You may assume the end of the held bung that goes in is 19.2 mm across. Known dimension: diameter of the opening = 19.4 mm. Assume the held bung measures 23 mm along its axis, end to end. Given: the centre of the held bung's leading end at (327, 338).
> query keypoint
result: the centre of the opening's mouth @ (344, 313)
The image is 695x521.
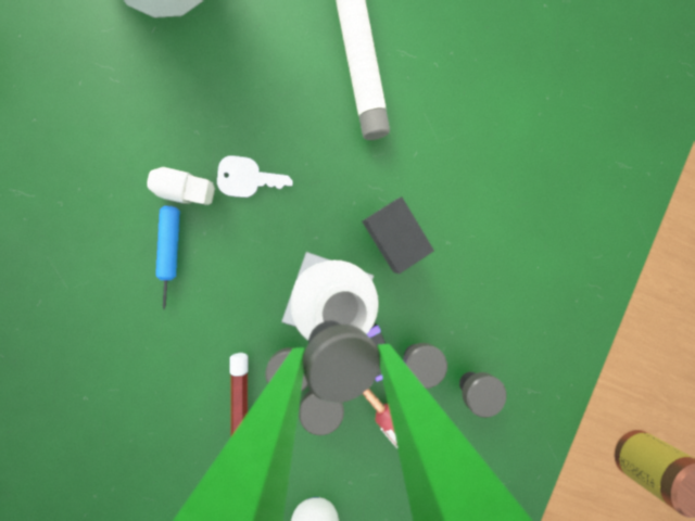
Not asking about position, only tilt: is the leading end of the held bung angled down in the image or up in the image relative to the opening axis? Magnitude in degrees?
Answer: 16 degrees up
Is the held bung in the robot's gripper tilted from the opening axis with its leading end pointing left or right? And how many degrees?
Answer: 11 degrees left
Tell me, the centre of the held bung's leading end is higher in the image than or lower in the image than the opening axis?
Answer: Lower
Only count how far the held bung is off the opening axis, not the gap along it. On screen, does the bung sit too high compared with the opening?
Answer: No
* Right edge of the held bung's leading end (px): (345, 336)
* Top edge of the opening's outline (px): (345, 290)
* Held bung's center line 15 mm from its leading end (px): (338, 357)
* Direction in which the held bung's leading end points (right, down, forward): [-0.32, -0.26, 0.91]
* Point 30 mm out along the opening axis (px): (357, 325)
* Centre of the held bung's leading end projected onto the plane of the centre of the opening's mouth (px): (326, 336)
